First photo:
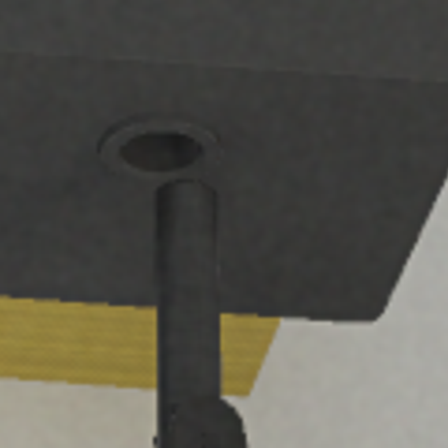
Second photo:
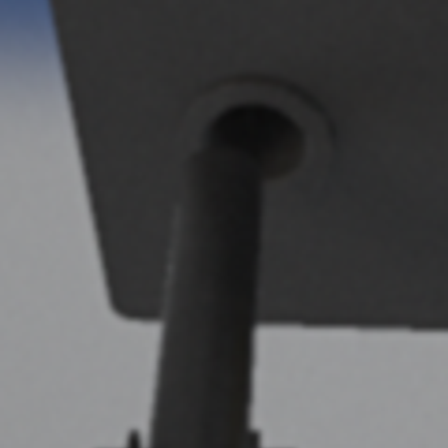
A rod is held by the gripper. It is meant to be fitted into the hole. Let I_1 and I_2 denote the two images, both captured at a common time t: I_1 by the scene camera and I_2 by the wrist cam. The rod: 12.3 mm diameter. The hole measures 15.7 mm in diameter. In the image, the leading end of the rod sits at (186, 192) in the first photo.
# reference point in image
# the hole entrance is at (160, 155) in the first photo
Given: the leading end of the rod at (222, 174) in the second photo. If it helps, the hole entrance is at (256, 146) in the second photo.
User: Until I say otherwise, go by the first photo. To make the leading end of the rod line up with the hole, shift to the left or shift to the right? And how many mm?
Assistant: Left, 4.3 mm

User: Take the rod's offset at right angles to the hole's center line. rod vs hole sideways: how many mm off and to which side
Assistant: 4.3 mm, right

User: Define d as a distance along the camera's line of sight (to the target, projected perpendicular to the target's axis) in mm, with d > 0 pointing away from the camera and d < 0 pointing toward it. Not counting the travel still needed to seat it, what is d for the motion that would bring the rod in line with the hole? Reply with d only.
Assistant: 2.6

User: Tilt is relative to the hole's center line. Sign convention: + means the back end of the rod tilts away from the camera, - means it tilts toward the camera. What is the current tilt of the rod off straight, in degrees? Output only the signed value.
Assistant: +3.5

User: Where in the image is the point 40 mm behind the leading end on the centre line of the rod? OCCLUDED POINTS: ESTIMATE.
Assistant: (188, 375)

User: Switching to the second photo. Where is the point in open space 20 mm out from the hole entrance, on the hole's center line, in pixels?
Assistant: (239, 235)

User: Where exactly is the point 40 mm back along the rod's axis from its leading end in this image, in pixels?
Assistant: (203, 400)

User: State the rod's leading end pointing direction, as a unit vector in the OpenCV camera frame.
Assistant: [-0.03, -0.68, 0.73]

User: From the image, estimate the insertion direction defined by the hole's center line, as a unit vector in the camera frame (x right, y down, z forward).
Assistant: [0.05, -0.63, 0.77]

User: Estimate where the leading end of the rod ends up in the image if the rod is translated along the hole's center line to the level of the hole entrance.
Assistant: (232, 128)

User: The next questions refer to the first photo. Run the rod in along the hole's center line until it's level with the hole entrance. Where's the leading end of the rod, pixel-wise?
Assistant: (181, 147)

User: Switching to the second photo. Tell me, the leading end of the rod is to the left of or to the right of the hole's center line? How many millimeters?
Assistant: Left, 4.2 mm

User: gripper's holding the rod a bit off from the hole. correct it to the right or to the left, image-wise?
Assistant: to the right
